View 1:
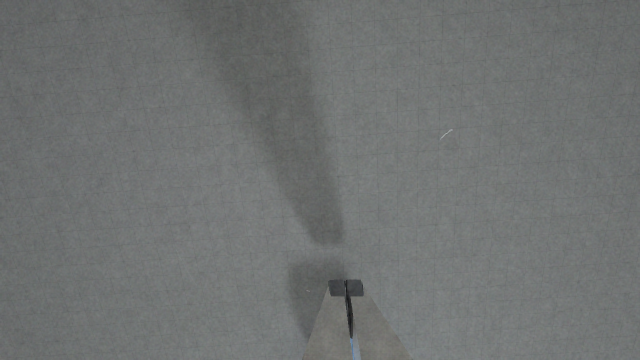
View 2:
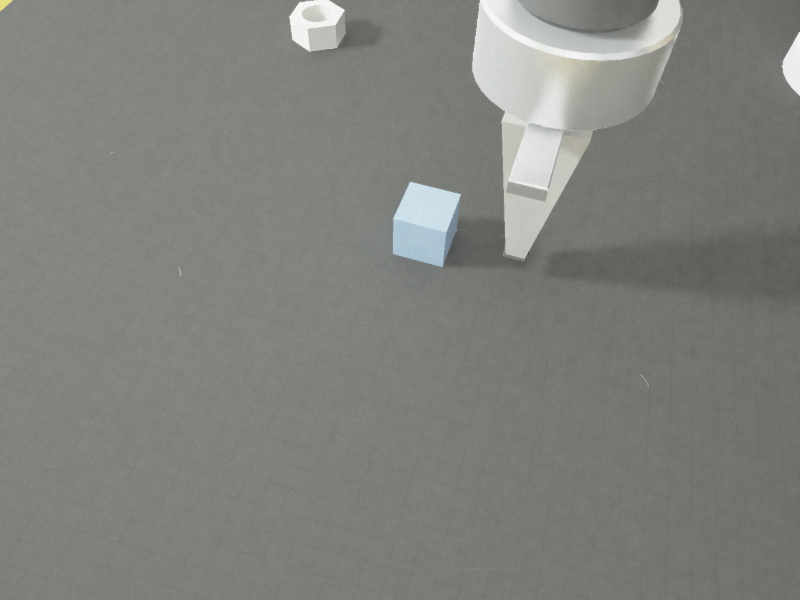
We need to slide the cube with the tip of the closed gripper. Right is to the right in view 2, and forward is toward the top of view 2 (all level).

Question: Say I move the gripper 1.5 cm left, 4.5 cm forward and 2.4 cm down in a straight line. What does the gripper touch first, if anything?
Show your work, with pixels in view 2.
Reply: Path of the gripper's tip: (517, 248) to (476, 214)
Height above the table: 1.3 cm to -1.0 cm
After 3.1 cm, a finger hits the table at (498, 239).
Answer: The table
